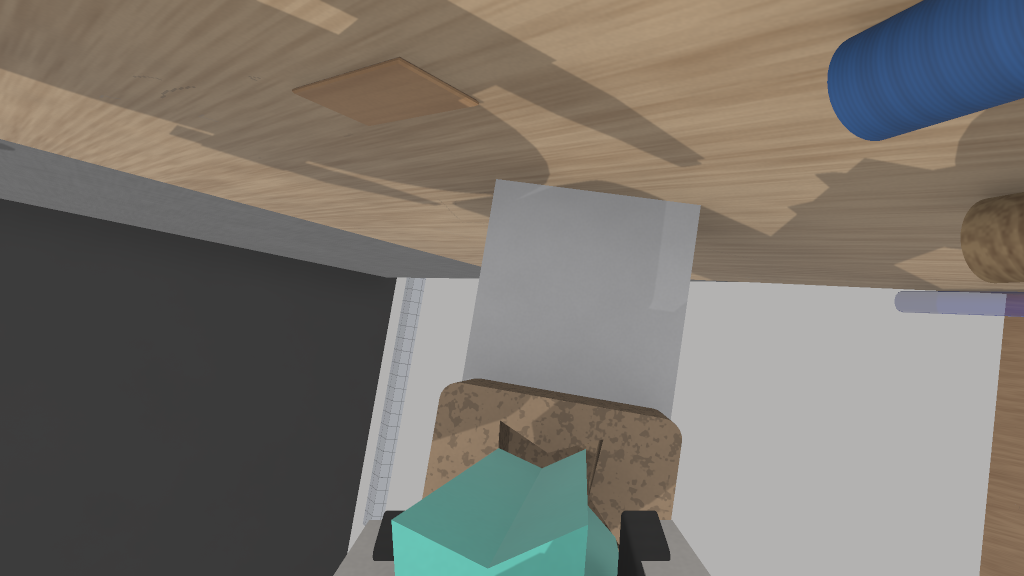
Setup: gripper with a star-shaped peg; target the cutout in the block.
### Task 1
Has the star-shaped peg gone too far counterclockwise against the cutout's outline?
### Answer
Yes
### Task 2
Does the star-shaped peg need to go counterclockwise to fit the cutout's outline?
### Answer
No
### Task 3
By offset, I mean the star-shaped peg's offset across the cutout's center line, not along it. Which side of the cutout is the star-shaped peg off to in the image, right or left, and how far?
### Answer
Right, 1.1 mm
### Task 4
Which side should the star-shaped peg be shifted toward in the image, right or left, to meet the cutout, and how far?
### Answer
Left, 1.1 mm
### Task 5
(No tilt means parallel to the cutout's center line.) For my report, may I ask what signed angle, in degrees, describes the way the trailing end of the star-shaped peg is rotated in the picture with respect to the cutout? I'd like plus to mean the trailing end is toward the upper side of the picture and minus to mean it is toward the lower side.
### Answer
+3°
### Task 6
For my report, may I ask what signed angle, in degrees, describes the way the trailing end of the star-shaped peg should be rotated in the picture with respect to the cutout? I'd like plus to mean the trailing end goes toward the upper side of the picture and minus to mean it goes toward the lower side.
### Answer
-3°
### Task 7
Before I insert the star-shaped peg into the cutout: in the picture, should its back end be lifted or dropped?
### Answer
Dropped
